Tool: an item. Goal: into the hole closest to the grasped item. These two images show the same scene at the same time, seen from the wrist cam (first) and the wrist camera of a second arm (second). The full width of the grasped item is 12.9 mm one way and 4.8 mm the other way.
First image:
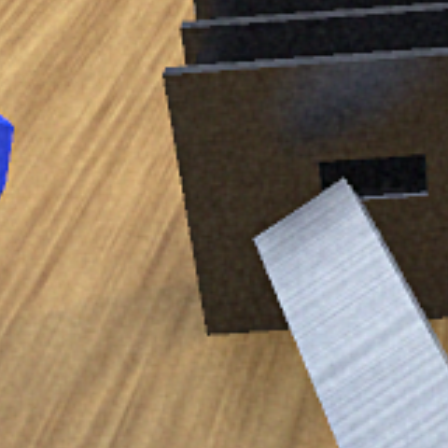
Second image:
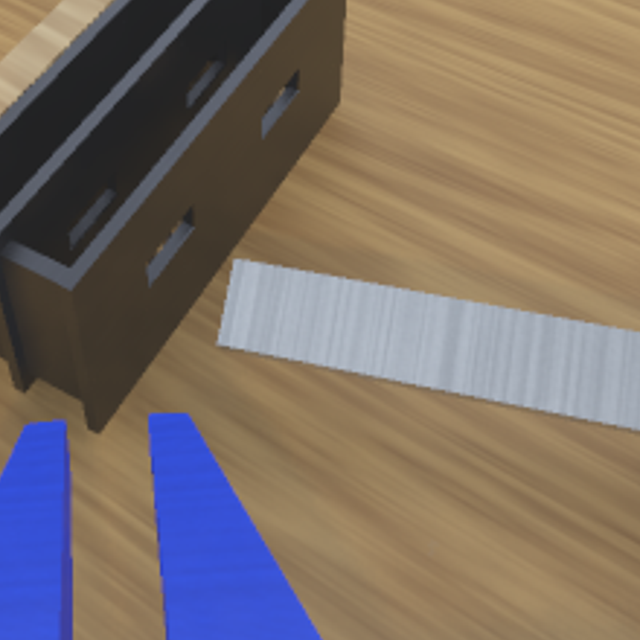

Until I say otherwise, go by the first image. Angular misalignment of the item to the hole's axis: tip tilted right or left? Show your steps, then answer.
Tip at [309, 222]
30 mm back along its center line: [373, 354]
If it were straight, that would be at [288, 366]
The difference has a component of 82.3 px right
At about 9.72 px/mm, that's 82.3 / 9.72 = 8.5 mm
Its rear end leans asin(8.5 / 30) = 16° that way, so its tip points left
So: left

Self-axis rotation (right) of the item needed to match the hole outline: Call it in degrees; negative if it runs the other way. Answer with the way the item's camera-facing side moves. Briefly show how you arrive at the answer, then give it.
Across its tip, its midline runs from [264, 252] to [354, 192]
Matched to the hole, that would run from [256, 233] to [361, 211]
So it's rolled about 25° left
So: 25

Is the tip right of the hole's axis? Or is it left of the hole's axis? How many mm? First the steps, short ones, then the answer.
Tip at [309, 222], hole at [372, 178]
Gap along the axis ≈ 14.1 mm
Pushed straight in, it lands at [317, 167]
Its miss has a component of 55.8 px left
Scale that way ≈ 7.9 px/mm
Offset = 55.8 / 7.9 = 7.1 mm
So: 7.1 mm left

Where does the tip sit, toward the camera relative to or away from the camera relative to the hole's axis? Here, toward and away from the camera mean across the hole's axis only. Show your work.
The first image: tip at [309, 222], hole at [372, 178]
The second image: tip at [227, 304], hole at [171, 244]
Let g be the gap along the axis, d the offset away from the first image's camera, and s the offset to the right in the first image
s ≈ -7.1 mm
In the first image it looks 5.8 mm out along the axis: 0.47 g + 0.88 d + 0.03 s = 5.8
In the second image it looks 11.1 mm out along the axis: 0.93 g + 0.26 d + 0.26 s = 11.1
Solving: g = 14.1 mm, d = -0.7 mm
So: toward
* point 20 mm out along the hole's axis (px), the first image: [366, 259]
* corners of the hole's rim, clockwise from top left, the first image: [317, 163], [423, 155], [426, 193], [322, 200]
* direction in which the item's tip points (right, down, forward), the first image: [-0.32, -0.40, 0.86]
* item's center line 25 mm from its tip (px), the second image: [400, 337]
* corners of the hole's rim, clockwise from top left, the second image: [192, 205], [194, 227], [149, 285], [147, 263]
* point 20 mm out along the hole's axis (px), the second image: [285, 296]
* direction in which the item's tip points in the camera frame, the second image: [-0.95, -0.15, 0.27]
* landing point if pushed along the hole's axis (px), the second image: [147, 266]

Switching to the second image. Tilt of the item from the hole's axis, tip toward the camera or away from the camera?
toward

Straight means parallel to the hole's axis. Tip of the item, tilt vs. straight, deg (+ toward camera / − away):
9°

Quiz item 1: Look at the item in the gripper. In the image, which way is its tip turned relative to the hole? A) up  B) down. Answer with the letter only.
B

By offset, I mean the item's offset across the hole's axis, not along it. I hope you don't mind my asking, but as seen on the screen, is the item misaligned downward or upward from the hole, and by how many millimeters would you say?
Downward, 4.6 mm
